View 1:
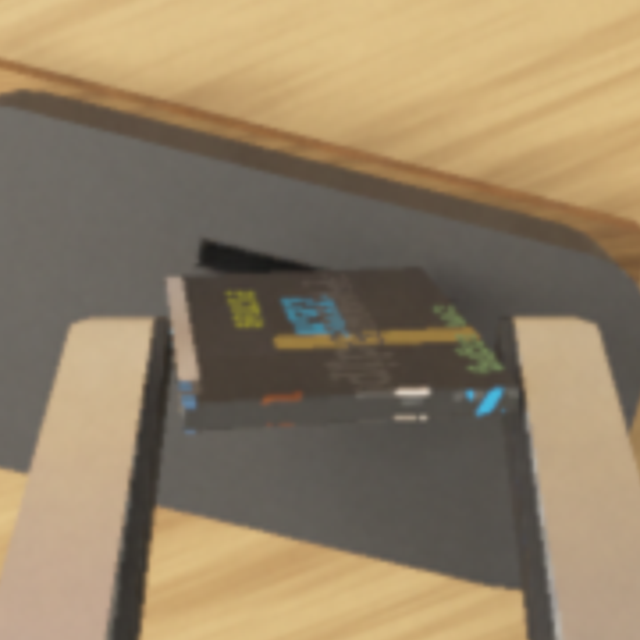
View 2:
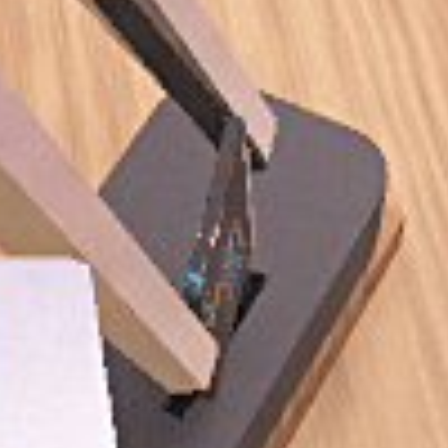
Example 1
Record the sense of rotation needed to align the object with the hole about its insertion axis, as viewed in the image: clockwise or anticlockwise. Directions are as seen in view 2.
clockwise
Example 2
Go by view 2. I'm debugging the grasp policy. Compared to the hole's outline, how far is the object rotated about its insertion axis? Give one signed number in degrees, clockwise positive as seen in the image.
-14°
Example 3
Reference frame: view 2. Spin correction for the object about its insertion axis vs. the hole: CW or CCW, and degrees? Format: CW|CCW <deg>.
CW 14
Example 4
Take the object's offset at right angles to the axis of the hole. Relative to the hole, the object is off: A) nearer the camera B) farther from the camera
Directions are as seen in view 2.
B
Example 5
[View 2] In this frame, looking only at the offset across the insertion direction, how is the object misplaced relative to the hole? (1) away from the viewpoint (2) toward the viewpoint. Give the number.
1
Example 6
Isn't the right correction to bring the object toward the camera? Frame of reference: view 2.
Yes
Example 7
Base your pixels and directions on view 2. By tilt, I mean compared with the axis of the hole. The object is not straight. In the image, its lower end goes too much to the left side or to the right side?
right
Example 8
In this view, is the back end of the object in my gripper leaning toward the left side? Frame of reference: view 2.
Yes
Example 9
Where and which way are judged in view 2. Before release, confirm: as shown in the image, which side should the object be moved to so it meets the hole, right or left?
Left
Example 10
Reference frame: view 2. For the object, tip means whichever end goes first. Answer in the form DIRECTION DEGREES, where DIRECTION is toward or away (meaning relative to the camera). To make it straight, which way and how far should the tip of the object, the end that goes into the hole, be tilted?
toward 9
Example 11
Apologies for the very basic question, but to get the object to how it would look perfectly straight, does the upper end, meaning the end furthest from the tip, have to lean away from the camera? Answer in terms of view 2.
Yes
